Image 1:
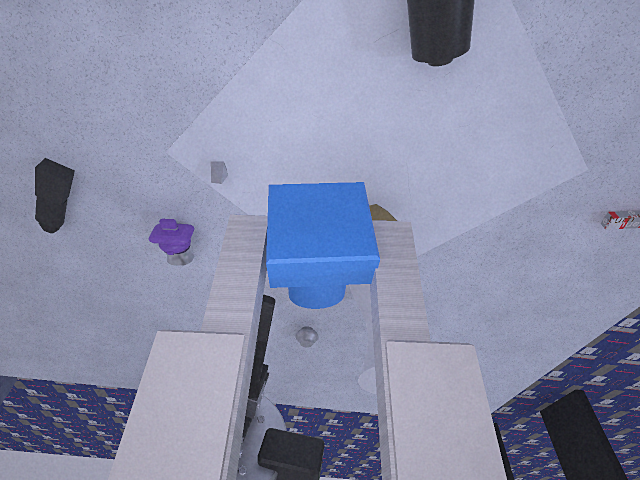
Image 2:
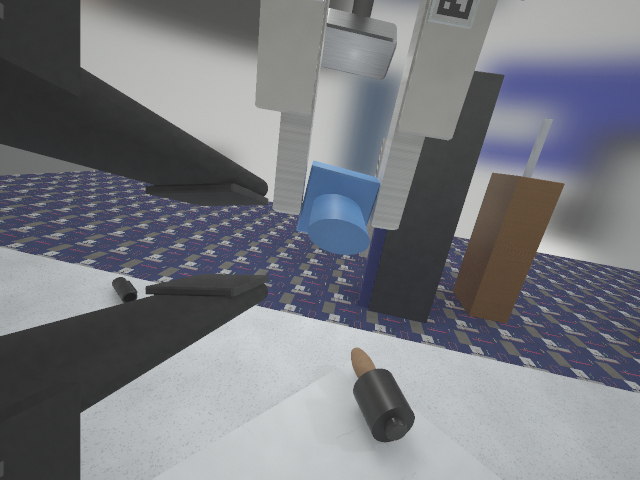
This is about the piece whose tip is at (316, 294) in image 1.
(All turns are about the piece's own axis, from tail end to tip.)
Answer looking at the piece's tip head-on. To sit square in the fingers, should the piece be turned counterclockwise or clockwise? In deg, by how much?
Counterclockwise, 6 degrees
